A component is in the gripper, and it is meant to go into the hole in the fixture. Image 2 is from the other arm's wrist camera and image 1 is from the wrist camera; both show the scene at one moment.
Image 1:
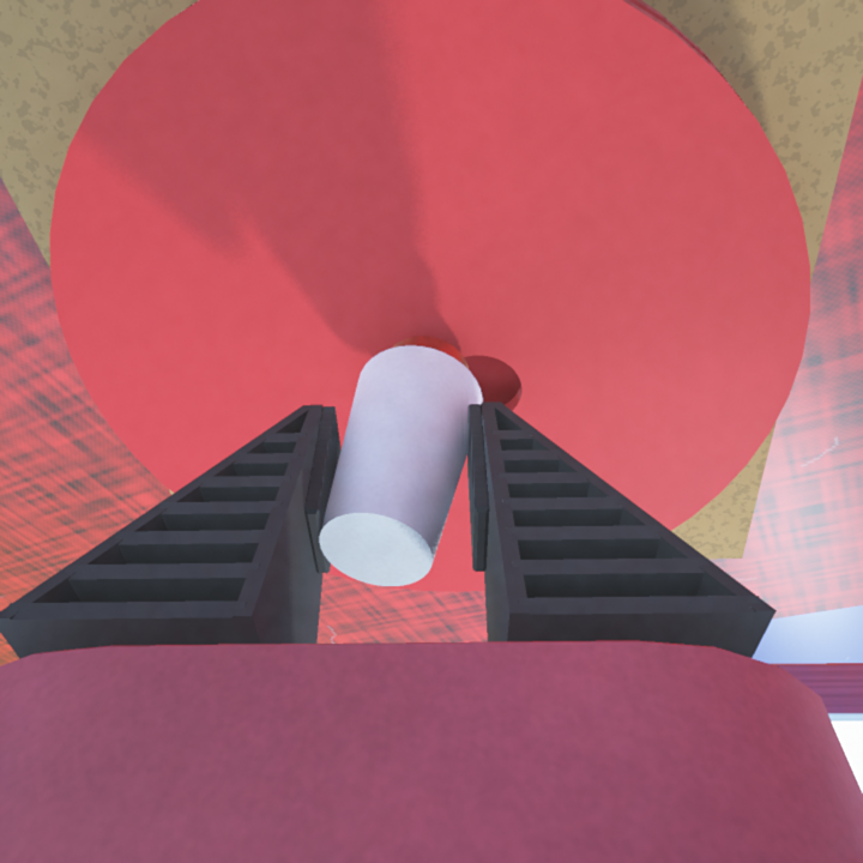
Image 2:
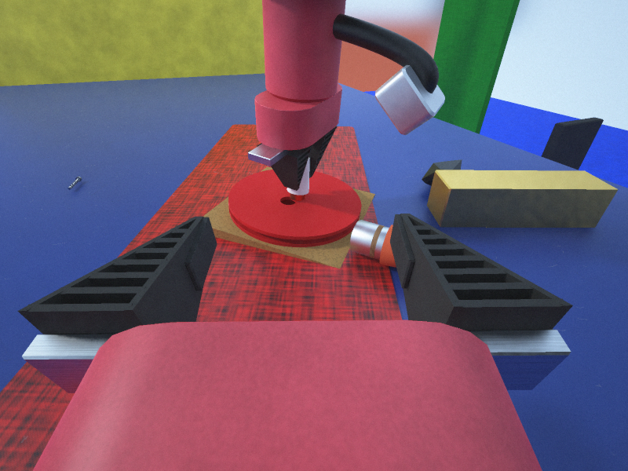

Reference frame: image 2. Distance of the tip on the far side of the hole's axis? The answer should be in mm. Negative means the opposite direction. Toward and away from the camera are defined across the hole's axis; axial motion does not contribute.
5.5
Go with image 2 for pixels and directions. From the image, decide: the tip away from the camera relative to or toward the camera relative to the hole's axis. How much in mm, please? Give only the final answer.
5.5 mm away
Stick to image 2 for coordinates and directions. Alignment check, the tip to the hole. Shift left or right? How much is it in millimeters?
8.4 mm left
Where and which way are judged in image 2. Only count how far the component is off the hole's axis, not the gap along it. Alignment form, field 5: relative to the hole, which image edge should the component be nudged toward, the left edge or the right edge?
Left edge
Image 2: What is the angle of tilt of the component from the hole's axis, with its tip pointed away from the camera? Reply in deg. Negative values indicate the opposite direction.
-5
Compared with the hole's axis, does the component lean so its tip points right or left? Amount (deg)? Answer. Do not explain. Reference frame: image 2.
2 degrees left
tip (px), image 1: [427, 369]
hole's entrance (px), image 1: [478, 390]
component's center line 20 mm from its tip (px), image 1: [404, 449]
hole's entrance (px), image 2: [288, 200]
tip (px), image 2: [297, 197]
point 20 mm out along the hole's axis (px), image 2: [289, 181]
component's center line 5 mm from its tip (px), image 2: [297, 192]
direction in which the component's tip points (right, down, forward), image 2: [-0.12, 0.85, 0.51]
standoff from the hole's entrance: 0.8 mm
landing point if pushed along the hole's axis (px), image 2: [297, 198]
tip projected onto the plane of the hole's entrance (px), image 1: [427, 367]
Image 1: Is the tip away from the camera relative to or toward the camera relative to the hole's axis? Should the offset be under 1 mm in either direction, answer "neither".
toward
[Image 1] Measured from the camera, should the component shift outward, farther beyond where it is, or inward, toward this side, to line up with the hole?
Outward
